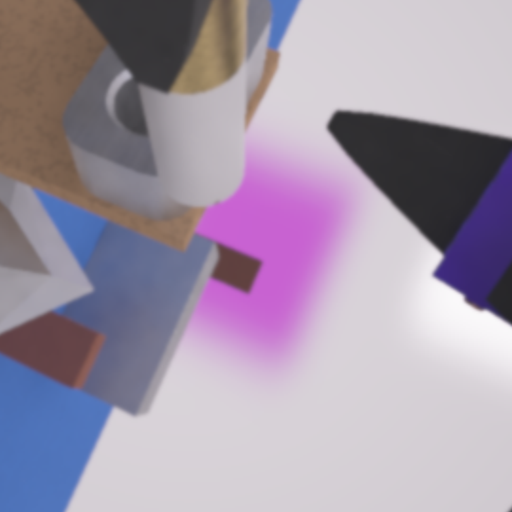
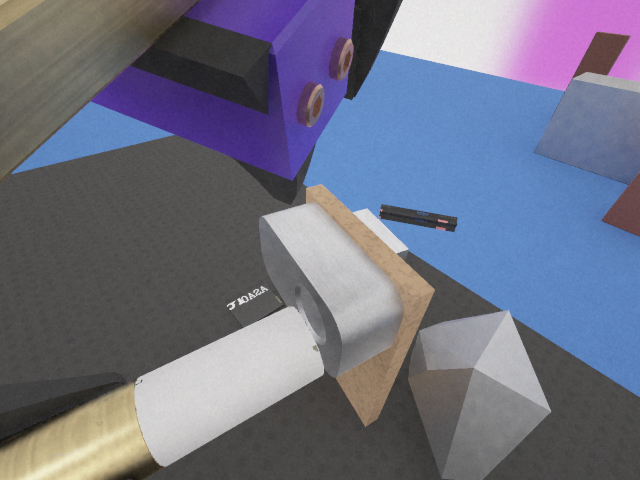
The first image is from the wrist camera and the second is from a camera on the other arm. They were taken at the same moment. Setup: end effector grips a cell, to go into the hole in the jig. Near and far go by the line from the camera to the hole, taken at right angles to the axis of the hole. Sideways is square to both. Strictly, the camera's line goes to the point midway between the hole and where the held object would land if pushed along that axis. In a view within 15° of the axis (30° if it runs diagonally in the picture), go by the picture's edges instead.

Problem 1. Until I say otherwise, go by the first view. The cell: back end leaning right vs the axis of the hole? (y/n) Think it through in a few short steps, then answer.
Tip at (200, 170)
30 mm back along its center line: (191, 75)
If it were straight, that would be at (202, 79)
The difference has a component of 10.8 px left
At about 5.9 px/mm, that's 10.8 / 5.9 = 1.8 mm
Its back end leans asin(1.8 / 30) = 3° that way, so its tip points right
Final answer: no
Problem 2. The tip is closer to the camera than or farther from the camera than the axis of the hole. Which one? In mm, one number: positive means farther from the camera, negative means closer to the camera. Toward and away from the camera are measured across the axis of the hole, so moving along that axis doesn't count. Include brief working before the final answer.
The first view: tip at (200, 170), hole at (152, 99)
The second view: tip at (306, 339), hole at (309, 314)
Let g be the gap along the axis, d the offset away from the first view's camera, and s the offset to the right in the first view
s ≈ 10.4 mm
In the first view it looks -15.6 mm out along the axis: 0.6 g + 0.8 d - 0.04 s = -15.6
In the second view it looks 3.0 mm out along the axis: 0.96 g + 0.25 d - 0.15 s = 3.0
Solving: g = 12.0 mm, d = -28.0 mm
Final answer: -28.0
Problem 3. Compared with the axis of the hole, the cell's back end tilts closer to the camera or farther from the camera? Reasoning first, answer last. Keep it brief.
Tip at (200, 170)
30 mm back along its center line: (191, 75)
If it were straight, that would be at (202, 79)
The difference has a component of 4.8 px farther from the camera
At about 4.74 px/mm, that's 4.8 / 4.74 = 1.0 mm
Its back end leans asin(1.0 / 30) = 2° that way, so its tip points closer to the camera
Final answer: farther
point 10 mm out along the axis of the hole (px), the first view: (149, 73)
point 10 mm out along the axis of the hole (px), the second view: (283, 325)
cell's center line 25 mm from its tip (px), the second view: (206, 391)
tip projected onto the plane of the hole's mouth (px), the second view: (347, 319)
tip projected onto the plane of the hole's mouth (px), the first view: (200, 197)
